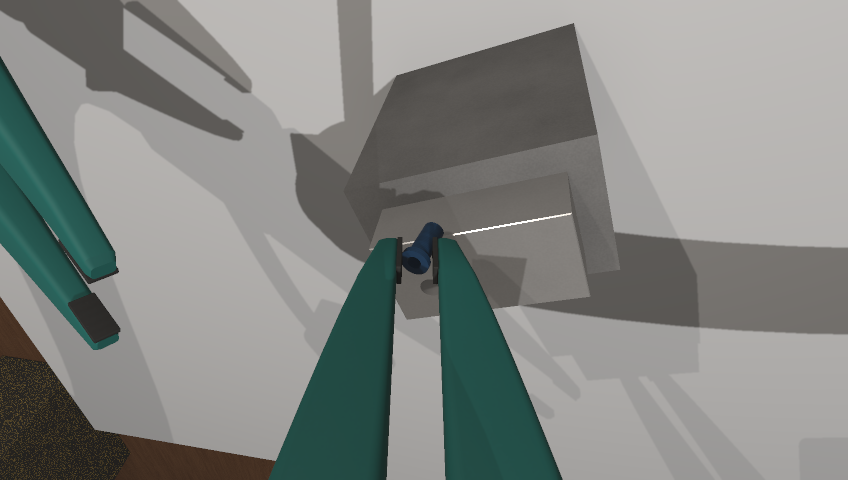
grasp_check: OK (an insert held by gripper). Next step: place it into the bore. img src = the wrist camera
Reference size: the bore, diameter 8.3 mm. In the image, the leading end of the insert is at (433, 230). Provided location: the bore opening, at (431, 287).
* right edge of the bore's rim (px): (442, 289)
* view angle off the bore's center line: 46°
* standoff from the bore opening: 3.0 mm
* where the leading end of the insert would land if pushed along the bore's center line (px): (435, 225)

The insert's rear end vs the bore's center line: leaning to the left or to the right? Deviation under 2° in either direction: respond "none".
left

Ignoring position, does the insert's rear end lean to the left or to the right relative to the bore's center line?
left

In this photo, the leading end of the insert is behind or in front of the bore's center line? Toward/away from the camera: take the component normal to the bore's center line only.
in front

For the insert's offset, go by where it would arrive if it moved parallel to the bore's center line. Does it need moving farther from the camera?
Yes.
